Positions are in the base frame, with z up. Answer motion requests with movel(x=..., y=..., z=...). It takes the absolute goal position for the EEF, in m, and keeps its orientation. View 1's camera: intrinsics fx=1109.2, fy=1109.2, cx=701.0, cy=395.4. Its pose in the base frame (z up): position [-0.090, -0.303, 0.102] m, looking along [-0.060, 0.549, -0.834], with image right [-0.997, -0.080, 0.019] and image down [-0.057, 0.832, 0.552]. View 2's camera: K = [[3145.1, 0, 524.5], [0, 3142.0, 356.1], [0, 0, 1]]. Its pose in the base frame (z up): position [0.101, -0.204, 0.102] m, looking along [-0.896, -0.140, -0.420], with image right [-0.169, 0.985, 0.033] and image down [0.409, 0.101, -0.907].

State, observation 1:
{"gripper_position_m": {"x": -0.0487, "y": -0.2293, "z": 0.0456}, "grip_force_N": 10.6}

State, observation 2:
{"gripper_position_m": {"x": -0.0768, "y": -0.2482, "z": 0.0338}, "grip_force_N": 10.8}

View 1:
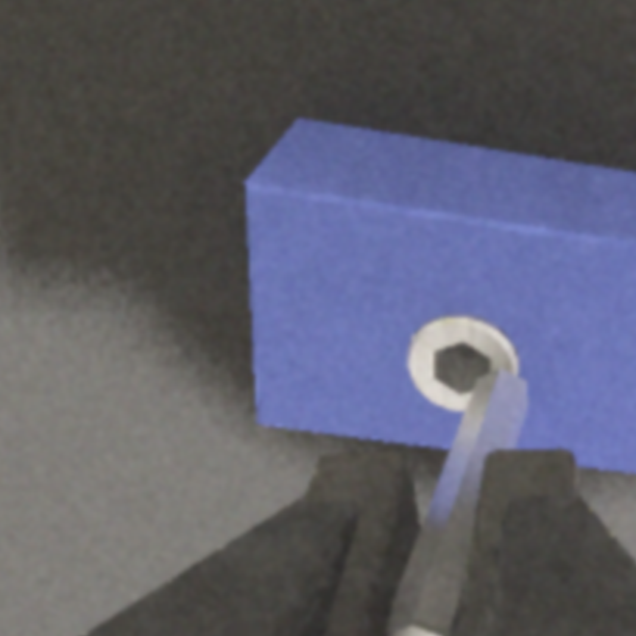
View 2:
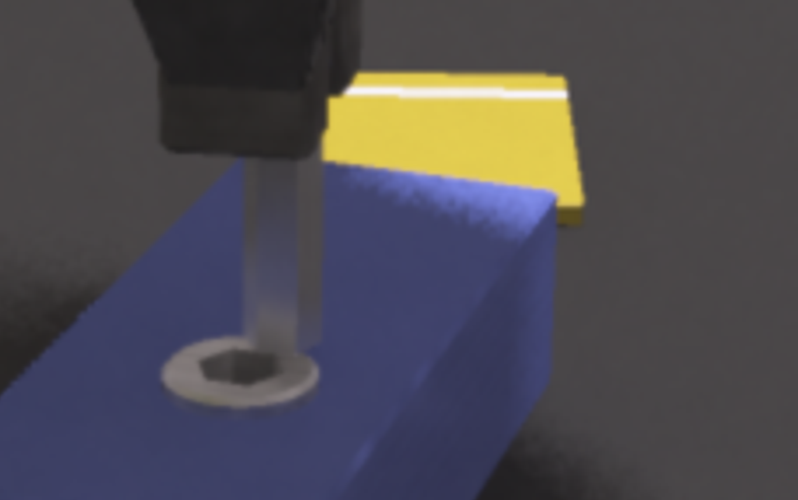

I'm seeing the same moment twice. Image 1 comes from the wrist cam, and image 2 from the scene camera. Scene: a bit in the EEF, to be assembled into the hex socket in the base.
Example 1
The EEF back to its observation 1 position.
movel(x=-0.0487, y=-0.2293, z=0.0456)

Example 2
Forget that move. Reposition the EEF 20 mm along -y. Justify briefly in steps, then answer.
Now at {"x": -0.0768, "y": -0.2482, "z": 0.0338}
Move by {"x": 0.0000, "y": -0.0200, "z": 0.0000}
x: -0.0768 + 0.0000 = -0.0768
y: -0.2482 - 0.0200 = -0.2682
z: 0.0338 + 0.0000 = 0.0338
Answer: movel(x=-0.0768, y=-0.2682, z=0.0338)
